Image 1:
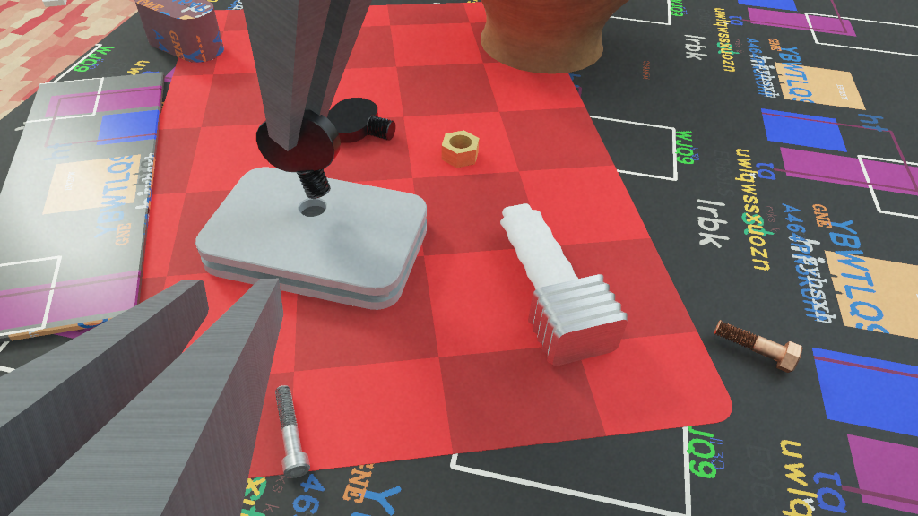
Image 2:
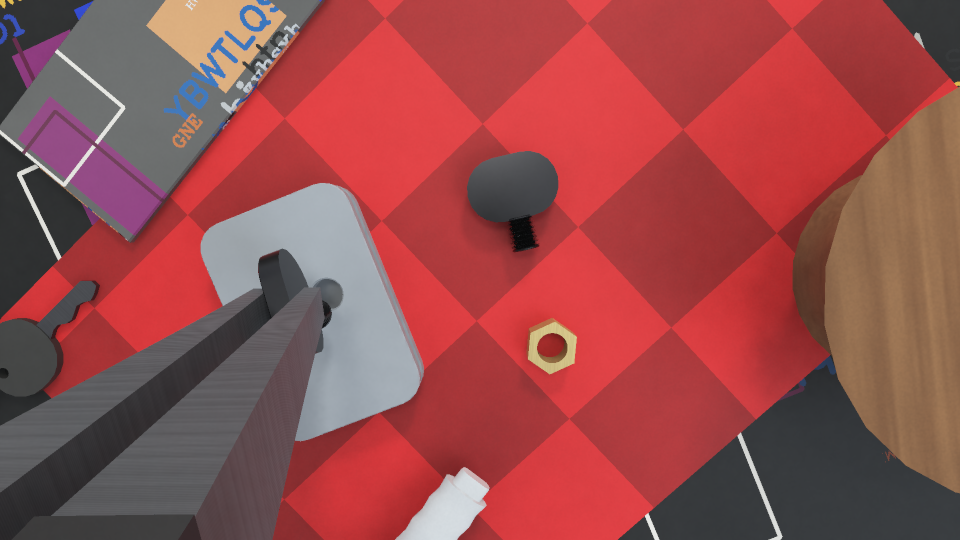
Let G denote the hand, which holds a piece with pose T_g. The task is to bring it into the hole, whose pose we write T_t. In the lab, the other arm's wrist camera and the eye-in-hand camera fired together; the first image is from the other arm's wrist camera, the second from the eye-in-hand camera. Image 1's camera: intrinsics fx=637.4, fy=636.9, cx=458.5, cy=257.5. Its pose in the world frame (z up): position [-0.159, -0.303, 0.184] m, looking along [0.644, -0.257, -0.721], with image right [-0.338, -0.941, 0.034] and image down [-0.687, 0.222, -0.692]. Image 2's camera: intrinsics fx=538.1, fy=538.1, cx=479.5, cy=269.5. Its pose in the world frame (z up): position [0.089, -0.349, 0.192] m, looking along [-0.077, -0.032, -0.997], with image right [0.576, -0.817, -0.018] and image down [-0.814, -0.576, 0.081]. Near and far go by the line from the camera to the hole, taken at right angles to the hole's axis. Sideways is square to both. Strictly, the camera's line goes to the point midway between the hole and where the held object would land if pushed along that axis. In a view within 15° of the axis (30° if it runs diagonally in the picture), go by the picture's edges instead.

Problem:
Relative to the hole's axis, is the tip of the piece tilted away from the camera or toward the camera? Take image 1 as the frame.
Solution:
toward
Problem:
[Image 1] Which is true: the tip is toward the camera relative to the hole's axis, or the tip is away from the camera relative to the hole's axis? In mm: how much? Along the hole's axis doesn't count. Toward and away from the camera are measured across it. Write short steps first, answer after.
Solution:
Image 1: tip at (318, 192), hole at (312, 206)
Image 2: tip at (317, 315), hole at (326, 294)
Let g be the gap along the axis, d the offset away from image 1's camera, and s the offset to the right in image 1
s ≈ 3.3 mm
In image 1 it looks 5.2 mm out along the axis: 0.76 g + 0.65 d - 0.01 s = 5.2
In image 2 it looks 5.2 mm out along the axis: 0.32 g - 0.84 d - 0.43 s = 5.2
Solving: g = 10.3 mm, d = -4.0 mm
Answer: toward, 4.0 mm
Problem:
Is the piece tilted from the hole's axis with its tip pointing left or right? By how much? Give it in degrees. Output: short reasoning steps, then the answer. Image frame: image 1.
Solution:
Tip at (318, 192)
20 mm back along its center line: (299, 146)
If it were straight, that would be at (312, 150)
The difference has a component of 11.5 px left
At about 2.8 px/mm, that's 11.5 / 2.8 = 4.1 mm
Its tail end leans asin(4.1 / 20) = 12° that way, so its tip points right
Answer: right, 12 degrees
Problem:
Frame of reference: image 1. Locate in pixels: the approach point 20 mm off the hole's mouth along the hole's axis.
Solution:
(305, 167)
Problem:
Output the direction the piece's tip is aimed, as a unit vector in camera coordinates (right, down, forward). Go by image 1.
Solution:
[0.22, 0.78, 0.58]
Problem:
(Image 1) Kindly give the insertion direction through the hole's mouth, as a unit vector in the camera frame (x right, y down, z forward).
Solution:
[-0.03, 0.69, 0.72]
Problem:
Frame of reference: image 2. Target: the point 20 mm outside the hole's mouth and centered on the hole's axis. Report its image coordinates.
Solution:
(306, 303)
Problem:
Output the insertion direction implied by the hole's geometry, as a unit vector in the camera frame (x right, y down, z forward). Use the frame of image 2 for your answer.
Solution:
[0.02, -0.08, 1.00]
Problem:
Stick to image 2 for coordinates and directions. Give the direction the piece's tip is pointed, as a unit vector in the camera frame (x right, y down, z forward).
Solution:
[0.03, 0.23, 0.97]
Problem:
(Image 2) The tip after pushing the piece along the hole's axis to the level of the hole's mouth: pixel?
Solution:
(326, 310)
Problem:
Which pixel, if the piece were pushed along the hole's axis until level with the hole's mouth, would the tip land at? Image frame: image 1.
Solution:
(322, 212)
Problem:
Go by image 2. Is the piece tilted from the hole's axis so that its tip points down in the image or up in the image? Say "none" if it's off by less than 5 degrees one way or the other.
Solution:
down
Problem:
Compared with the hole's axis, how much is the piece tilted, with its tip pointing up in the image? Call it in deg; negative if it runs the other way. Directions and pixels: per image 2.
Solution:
-16
